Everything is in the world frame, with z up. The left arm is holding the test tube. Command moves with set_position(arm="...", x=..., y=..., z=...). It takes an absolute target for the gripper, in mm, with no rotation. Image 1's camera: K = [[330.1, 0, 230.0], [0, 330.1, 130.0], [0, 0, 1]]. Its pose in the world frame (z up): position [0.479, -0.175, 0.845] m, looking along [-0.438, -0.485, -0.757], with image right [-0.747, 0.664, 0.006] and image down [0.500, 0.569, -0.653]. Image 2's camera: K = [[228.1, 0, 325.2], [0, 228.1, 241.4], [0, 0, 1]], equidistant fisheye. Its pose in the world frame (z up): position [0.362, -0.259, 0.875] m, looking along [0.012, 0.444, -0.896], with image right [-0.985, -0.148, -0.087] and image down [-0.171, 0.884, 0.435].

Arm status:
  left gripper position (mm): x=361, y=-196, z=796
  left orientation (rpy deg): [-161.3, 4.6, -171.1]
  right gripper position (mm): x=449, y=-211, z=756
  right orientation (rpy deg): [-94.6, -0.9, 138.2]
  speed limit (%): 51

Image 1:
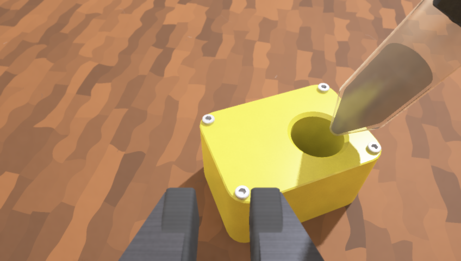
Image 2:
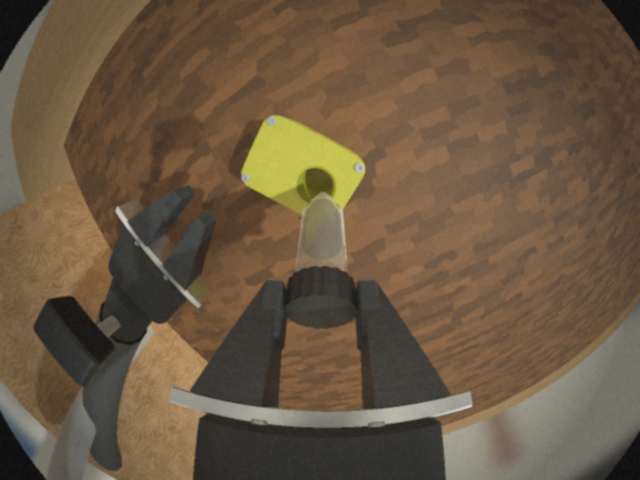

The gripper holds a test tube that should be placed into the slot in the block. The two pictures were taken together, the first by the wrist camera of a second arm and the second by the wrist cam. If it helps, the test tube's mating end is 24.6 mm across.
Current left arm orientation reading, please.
[-161.3, 4.6, -171.1]

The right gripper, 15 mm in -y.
set_position(arm="right", x=449, y=-226, z=756)

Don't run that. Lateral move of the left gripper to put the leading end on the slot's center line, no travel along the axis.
set_position(arm="left", x=368, y=-201, z=796)
